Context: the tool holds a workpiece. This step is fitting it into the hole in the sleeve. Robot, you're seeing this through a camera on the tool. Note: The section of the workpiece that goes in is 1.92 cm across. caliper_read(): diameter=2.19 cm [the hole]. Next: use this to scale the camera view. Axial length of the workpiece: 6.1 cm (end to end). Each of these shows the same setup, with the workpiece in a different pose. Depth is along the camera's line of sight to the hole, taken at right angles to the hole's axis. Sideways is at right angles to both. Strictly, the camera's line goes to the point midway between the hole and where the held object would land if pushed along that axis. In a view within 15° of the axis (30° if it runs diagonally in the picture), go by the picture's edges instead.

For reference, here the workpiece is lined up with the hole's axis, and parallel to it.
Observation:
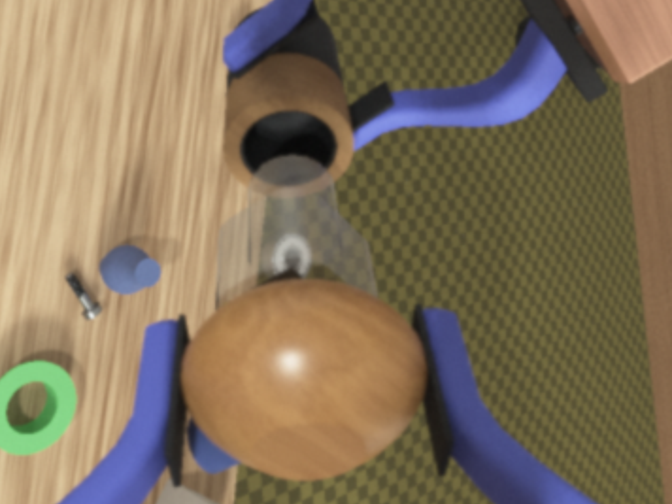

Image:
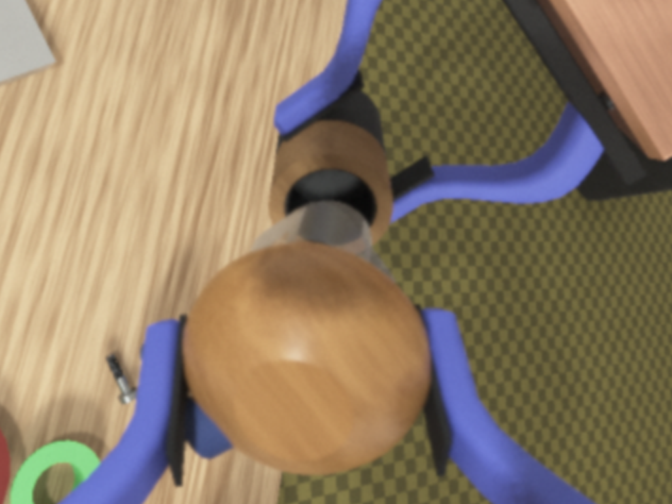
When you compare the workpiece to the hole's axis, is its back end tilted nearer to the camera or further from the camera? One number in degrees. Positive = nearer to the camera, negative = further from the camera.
11
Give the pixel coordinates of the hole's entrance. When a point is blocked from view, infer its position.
(330, 208)
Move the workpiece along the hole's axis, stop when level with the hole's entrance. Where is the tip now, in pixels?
(330, 205)

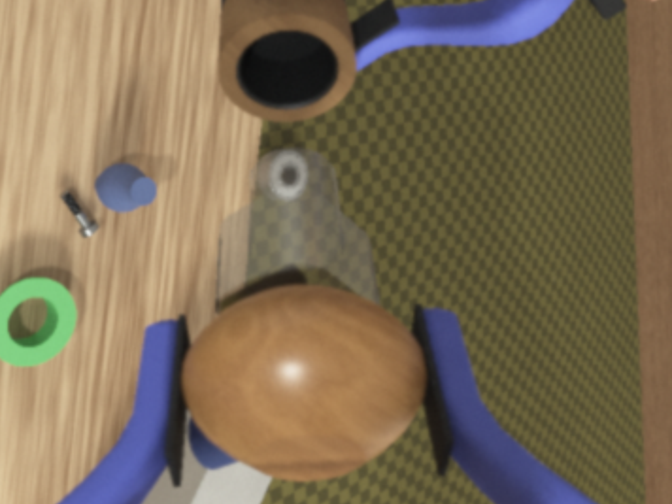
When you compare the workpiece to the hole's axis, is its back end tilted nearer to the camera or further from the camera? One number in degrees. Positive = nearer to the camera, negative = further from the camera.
3
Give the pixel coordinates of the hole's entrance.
(287, 72)
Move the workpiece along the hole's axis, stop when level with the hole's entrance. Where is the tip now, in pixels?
(288, 115)

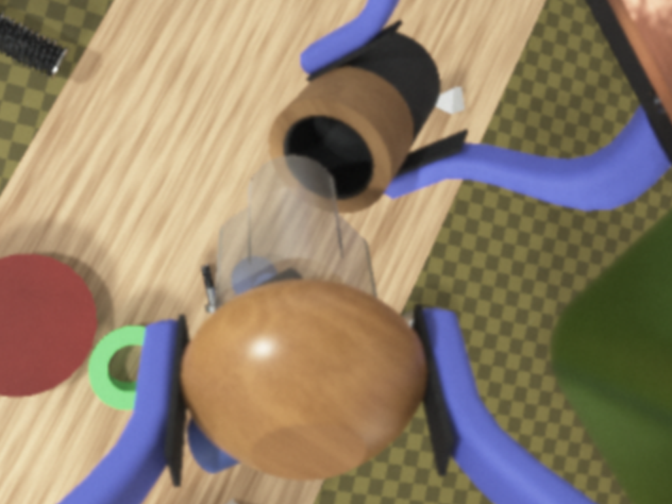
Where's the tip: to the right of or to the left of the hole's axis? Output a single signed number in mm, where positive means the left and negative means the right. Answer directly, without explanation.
2.6
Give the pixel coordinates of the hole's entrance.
(327, 158)
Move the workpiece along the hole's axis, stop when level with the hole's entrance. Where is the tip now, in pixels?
(316, 155)

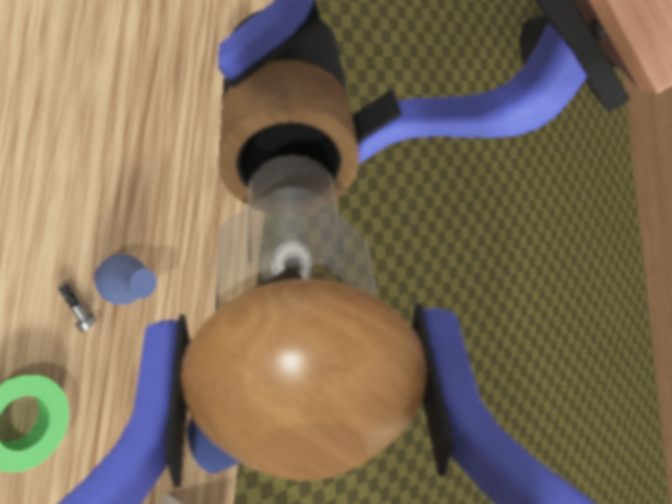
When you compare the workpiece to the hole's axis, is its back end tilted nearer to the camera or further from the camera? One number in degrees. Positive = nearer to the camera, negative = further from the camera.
0
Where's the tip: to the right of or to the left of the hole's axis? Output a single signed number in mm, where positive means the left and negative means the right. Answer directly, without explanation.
-0.2
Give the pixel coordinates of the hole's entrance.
(288, 164)
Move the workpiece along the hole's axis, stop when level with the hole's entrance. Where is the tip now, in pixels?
(290, 180)

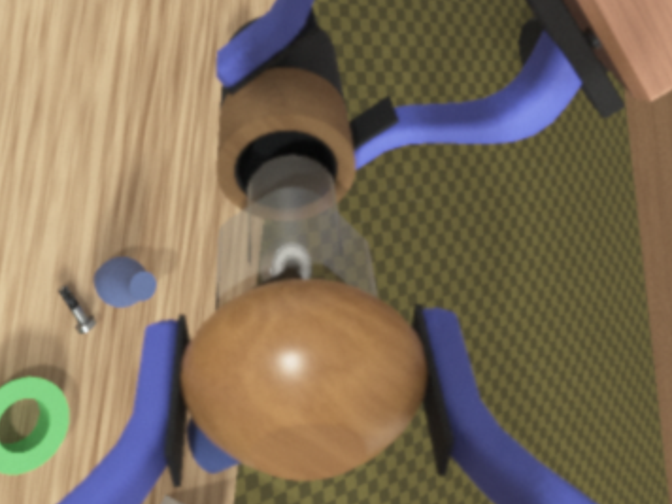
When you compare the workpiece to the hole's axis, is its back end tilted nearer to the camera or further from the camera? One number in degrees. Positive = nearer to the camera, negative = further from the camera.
0
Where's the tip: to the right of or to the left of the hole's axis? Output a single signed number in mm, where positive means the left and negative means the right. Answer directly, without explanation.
-0.9
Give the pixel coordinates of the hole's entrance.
(286, 171)
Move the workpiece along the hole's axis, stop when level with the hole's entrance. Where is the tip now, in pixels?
(290, 180)

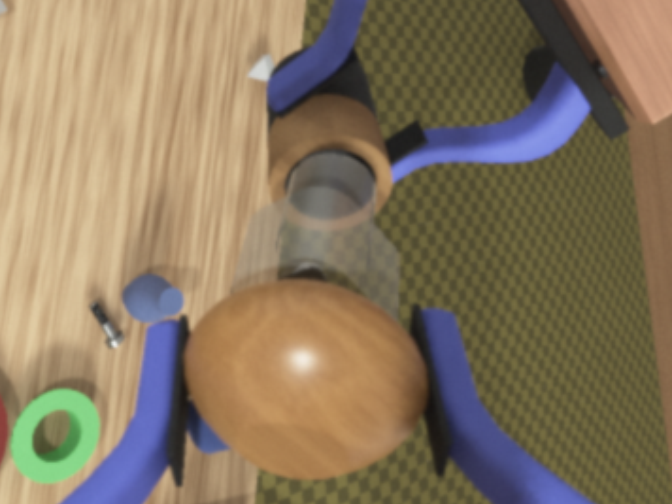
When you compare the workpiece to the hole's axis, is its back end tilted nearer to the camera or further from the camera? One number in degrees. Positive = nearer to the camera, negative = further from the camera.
-2
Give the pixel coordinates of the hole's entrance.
(330, 185)
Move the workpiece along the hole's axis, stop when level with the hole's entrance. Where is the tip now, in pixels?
(327, 143)
